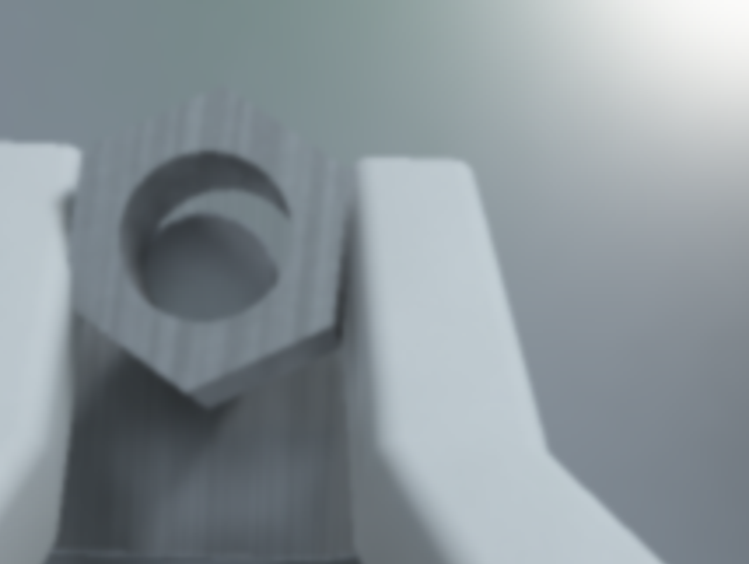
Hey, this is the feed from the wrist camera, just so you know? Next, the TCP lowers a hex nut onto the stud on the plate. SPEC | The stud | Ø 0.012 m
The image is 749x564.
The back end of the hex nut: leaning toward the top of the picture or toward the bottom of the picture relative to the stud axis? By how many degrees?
1 degree down
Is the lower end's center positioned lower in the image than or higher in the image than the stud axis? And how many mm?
0 mm
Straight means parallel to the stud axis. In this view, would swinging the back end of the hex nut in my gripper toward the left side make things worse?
Yes
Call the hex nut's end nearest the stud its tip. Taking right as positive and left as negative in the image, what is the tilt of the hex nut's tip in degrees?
7°
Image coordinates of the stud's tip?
[205, 280]
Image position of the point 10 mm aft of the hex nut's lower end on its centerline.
[205, 236]
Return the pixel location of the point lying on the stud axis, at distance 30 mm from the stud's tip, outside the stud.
[191, 164]
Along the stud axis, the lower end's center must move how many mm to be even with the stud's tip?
Unclear when looking along the axis: probably 0 to 7 mm. A side view would help.
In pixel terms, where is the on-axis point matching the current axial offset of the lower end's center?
[204, 270]
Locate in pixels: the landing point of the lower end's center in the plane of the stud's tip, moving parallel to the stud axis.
[225, 277]
